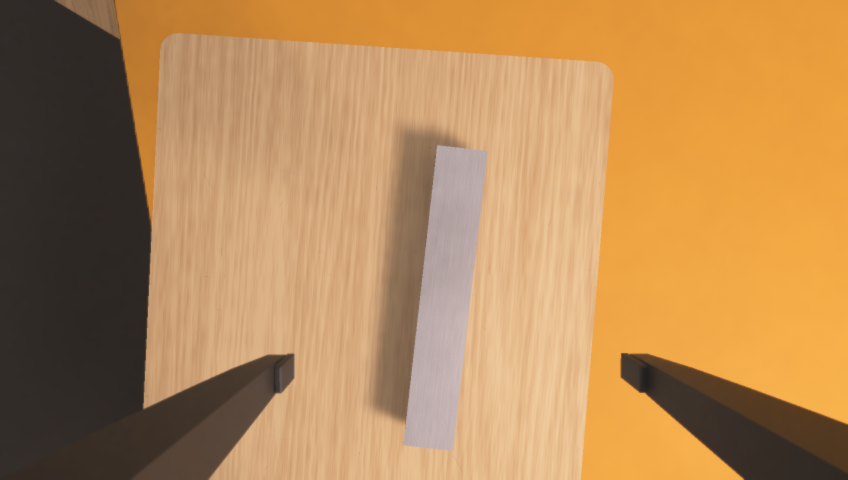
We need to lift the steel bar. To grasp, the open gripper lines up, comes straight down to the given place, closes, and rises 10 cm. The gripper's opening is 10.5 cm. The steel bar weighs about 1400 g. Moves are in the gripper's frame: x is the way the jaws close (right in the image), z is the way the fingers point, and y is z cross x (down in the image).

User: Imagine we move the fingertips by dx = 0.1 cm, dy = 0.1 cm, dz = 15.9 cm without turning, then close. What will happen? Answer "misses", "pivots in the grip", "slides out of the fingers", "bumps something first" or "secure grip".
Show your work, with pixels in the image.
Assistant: Open fingertips: (364, 294) and (522, 294)
Their height above the table: 0.9 cm
Way in: clear.
The fingers overlap it by 2.2 cm from their tips.
Width at the pads: 3.1 cm
Once gripped, the pads press on it about 5° from head-on.
Weight: about 1400 g
Center of mass: (444, 295), 0.0 cm horizontally from the middle of where it's gripped
The pads can hold that.
Answer: secure grip
